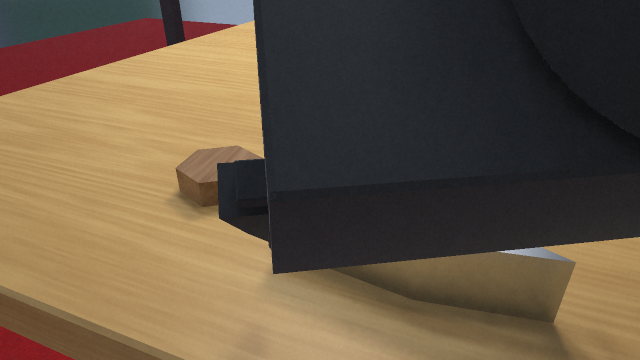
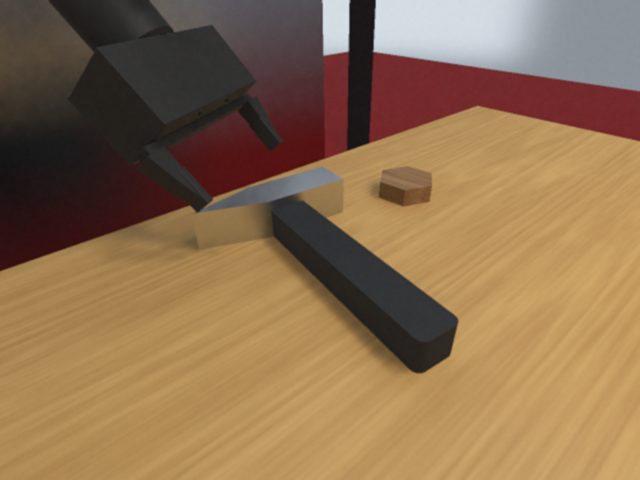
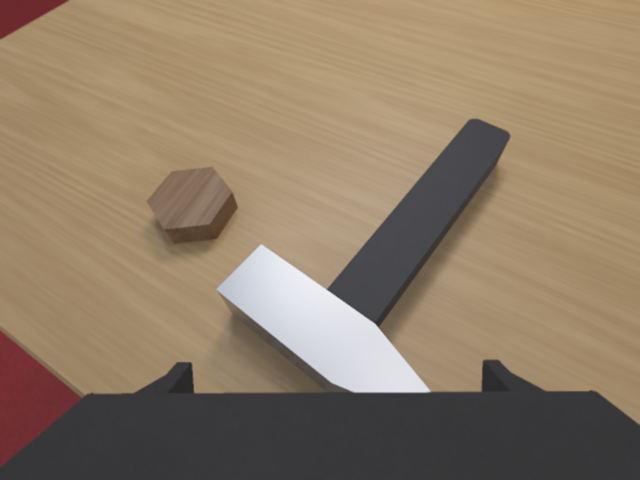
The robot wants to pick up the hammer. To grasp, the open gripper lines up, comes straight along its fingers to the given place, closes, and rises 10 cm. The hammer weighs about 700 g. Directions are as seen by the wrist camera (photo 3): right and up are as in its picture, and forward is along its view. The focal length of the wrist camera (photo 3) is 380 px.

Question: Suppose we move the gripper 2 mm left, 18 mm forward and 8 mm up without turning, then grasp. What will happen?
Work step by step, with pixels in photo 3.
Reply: Open fingertips: [202, 343] and [456, 340]
Their height above the table: 32 mm
Way in: clear.
The fingers overlap it by 2 mm from their tips.
They meet a corner or a slope.
That's too steep for friction to hold.
Answer: It slips out of the fingers as they lift.
